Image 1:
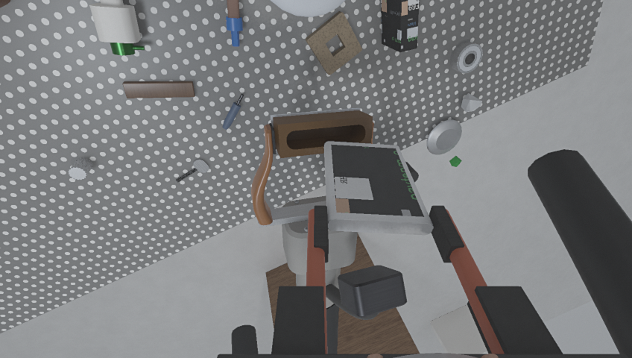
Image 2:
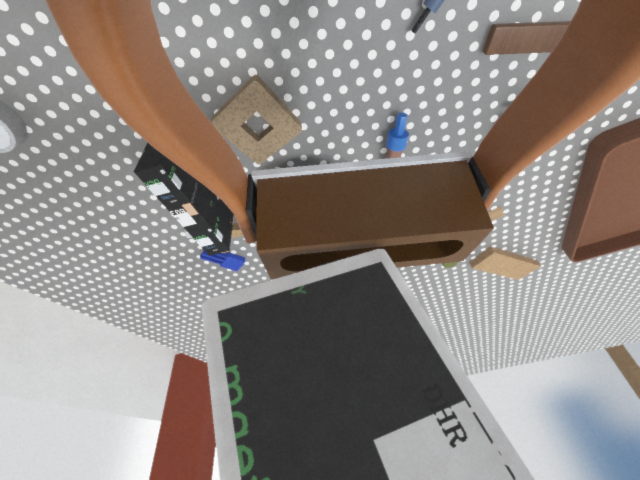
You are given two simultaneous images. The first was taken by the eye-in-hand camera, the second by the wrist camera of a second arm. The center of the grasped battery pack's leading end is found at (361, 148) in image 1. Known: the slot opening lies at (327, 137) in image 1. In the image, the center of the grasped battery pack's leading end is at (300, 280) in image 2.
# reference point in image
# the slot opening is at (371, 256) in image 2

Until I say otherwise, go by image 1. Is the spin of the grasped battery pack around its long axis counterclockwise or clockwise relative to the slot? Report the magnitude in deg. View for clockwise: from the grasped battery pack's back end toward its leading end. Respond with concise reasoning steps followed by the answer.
Across its leading end, its midline runs from (324, 146) to (398, 150)
Matched to the slot, that would run from (324, 148) to (399, 148)
So it's rolled about 4° clockwise
Answer: Clockwise, 4°
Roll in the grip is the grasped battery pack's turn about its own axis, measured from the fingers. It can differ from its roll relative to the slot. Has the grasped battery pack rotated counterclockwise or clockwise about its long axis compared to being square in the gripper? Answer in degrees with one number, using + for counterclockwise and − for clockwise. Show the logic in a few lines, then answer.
Across its leading end, its midline runs from (324, 146) to (398, 150)
Square in the fingers, that would run from (324, 148) to (399, 148)
So it's rolled about 4° clockwise
Answer: -4
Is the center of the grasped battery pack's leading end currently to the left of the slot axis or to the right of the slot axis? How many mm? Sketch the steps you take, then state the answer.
Leading end at (361, 148), slot at (327, 137)
Gap along the axis ≈ 9.5 mm
Pushed straight in, it lands at (356, 144)
Its miss has a component of 30.0 px right
Scale that way ≈ 1.23 px/mm
Offset = 30.0 / 1.23 = 24.4 mm
Answer: Right, 24.4 mm
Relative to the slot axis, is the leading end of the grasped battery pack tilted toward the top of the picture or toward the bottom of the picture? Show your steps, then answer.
Leading end at (361, 148)
50 mm back along its center line: (371, 189)
If it were straight, that would be at (394, 171)
The difference has a component of 17.8 px toward the bottom of the picture
At about 1.5 px/mm, that's 17.8 / 1.5 = 11.9 mm
Its back end leans asin(11.9 / 50) = 14° that way, so its leading end points toward the top of the picture
Answer: Up
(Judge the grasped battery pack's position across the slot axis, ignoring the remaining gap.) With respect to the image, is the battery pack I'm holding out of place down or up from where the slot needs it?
down
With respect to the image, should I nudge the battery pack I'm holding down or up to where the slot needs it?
up
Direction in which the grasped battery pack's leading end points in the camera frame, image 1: [0.00, -0.60, 0.80]
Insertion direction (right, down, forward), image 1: [-0.26, -0.38, 0.89]
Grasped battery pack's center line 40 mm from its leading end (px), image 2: (353, 423)
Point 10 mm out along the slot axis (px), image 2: (376, 284)
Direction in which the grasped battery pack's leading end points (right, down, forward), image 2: [-0.33, -0.70, 0.64]
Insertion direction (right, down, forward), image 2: [-0.09, -0.88, 0.47]
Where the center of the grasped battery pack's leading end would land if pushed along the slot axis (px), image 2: (298, 252)
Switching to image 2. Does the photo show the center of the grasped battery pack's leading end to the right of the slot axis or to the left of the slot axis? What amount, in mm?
Left, 23.5 mm
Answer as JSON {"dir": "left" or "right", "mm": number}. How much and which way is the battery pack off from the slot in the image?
{"dir": "left", "mm": 23.5}
